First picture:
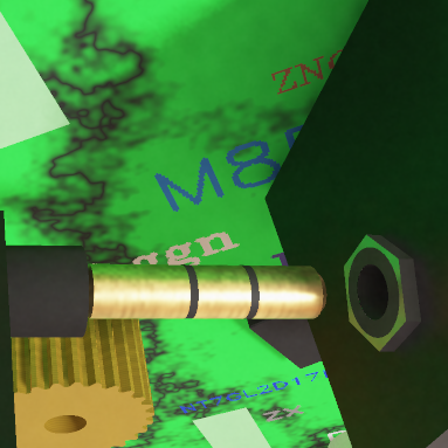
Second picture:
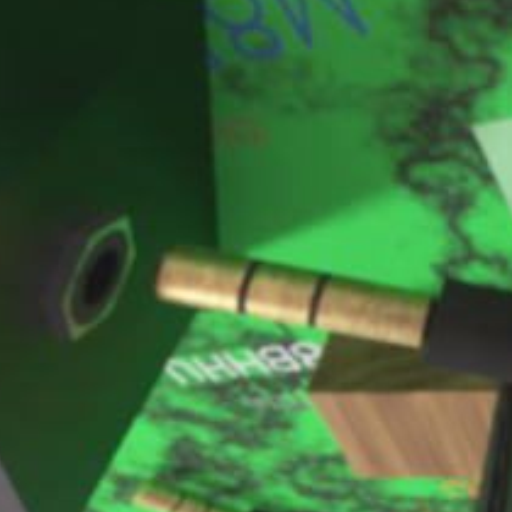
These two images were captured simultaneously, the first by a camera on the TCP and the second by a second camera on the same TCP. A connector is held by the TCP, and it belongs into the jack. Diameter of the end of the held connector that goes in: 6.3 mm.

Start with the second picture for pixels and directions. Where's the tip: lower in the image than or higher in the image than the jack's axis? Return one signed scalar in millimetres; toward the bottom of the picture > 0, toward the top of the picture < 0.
-2.0

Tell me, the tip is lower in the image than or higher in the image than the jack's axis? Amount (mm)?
Higher, 2.0 mm

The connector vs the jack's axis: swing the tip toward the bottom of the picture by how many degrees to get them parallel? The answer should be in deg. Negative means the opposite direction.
-1

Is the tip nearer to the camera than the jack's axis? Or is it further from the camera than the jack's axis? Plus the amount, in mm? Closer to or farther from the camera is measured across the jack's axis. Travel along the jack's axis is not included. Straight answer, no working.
Nearer, 1.1 mm

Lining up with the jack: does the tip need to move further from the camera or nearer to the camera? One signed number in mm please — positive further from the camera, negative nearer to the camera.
1.1

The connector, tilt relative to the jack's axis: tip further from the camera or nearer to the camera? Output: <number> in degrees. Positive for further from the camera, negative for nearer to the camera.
1

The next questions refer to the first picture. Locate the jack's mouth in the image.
[372, 291]

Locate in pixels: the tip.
[317, 292]

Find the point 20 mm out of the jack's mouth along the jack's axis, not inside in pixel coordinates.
[217, 288]

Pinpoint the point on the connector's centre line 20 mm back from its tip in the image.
[162, 291]

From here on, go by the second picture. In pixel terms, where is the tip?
[163, 269]

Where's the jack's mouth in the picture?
[101, 276]

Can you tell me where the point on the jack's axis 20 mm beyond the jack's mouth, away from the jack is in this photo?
[290, 314]

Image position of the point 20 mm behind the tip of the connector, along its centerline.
[347, 304]

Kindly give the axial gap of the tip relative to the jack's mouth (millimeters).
6.0 mm

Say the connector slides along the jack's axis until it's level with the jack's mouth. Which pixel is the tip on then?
[104, 257]

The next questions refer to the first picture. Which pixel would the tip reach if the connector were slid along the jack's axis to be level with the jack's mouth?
[362, 293]

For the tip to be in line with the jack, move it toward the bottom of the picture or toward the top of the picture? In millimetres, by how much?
Up, 0.2 mm

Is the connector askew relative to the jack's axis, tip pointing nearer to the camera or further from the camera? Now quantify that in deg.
Nearer, 1 deg

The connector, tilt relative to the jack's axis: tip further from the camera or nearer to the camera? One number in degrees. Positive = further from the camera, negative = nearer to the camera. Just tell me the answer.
-1
